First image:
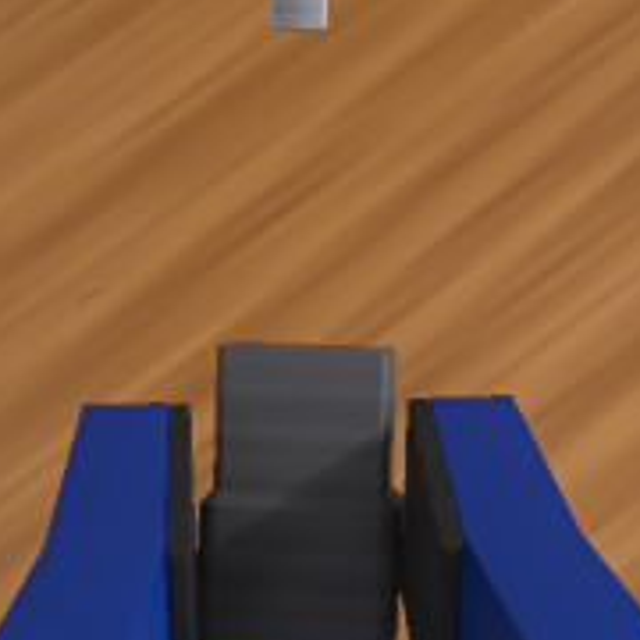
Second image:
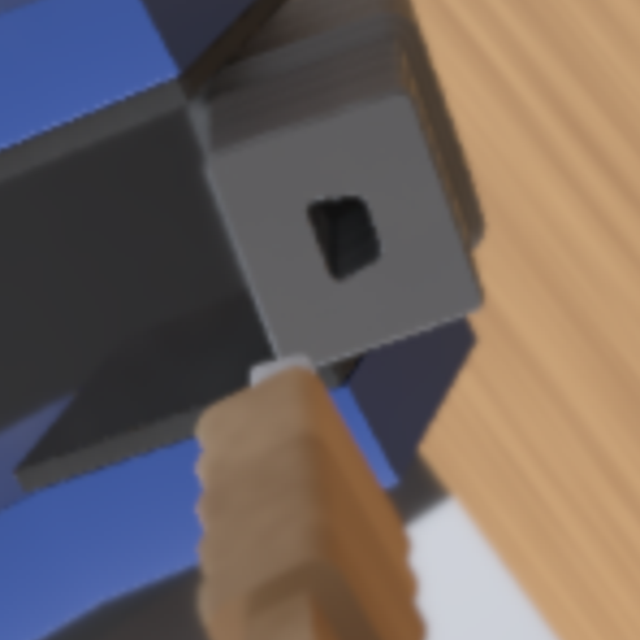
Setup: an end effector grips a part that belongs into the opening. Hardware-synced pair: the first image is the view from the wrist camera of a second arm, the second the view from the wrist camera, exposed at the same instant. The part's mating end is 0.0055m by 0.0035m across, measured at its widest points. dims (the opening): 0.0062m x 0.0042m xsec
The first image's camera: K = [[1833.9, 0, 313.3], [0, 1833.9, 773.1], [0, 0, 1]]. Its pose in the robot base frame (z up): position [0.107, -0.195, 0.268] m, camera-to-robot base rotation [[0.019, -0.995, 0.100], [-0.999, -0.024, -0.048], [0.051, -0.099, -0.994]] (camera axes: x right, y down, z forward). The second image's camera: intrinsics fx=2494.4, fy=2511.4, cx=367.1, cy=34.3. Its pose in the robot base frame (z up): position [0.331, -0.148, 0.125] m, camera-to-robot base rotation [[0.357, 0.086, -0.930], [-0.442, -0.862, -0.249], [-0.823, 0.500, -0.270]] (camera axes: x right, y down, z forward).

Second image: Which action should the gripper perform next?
Turn the part 9° clockwise, as seen from its rear end. Move the part 4 mm to the right and 1 mm away from the viewer. Then guide it straight in.
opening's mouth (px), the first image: (310, 345)
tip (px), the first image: (297, 30)
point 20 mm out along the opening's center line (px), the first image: (317, 140)
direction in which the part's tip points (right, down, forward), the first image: [-0.04, 0.97, 0.23]
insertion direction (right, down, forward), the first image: [-0.04, 0.97, 0.25]
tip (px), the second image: (295, 393)
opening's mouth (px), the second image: (346, 234)
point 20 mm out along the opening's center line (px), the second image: (359, 341)
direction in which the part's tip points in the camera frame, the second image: [-0.07, -0.25, 0.97]
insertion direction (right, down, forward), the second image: [-0.05, -0.25, 0.97]
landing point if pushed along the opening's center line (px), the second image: (286, 226)
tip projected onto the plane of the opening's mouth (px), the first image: (287, 345)
